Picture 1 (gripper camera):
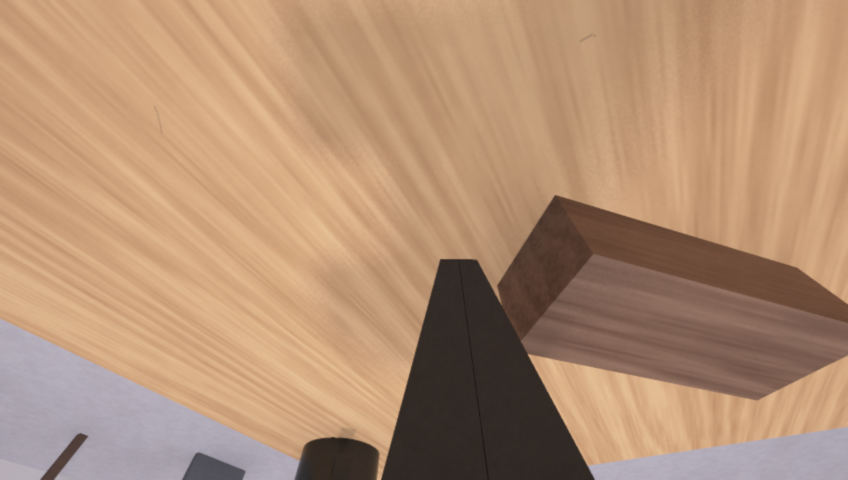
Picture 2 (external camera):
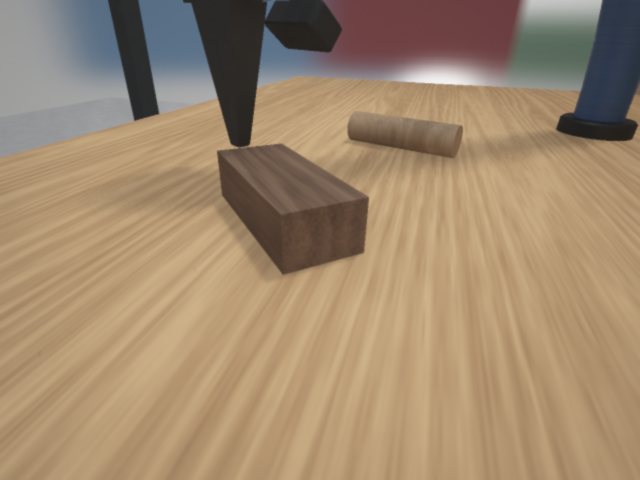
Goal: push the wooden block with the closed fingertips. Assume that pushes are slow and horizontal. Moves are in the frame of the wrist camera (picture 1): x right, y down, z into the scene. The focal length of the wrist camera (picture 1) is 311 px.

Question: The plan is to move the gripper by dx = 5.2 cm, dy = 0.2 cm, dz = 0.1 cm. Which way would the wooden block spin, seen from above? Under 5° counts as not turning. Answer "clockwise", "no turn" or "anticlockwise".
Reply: clockwise

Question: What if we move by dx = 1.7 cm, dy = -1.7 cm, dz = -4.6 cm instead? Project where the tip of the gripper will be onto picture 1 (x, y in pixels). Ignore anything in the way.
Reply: (567, 202)
